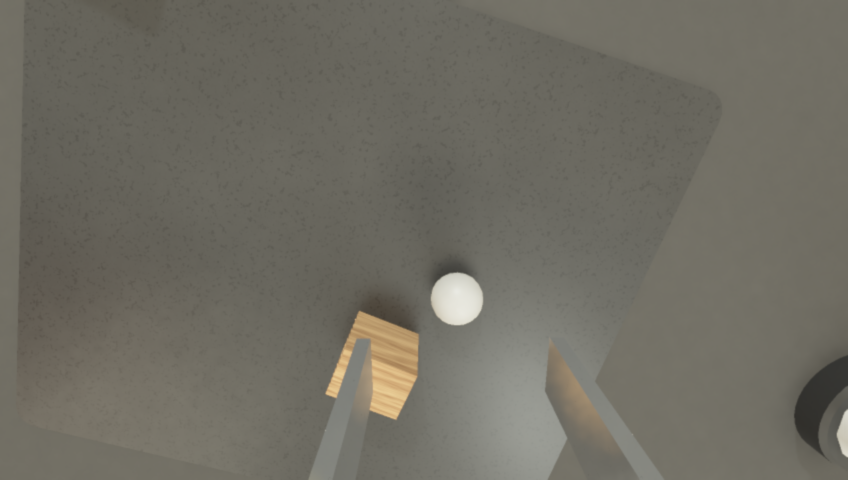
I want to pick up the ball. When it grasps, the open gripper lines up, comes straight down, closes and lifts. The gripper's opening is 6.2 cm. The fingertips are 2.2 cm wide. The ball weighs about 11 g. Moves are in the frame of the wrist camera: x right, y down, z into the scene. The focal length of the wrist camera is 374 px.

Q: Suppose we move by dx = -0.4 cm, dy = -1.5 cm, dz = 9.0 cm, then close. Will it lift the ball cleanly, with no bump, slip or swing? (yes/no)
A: no

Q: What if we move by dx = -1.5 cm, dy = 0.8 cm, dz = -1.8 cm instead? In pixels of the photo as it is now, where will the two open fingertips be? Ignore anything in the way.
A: (316, 409) and (517, 408)

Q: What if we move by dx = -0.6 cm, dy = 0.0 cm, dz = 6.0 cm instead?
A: (376, 325) and (496, 324)
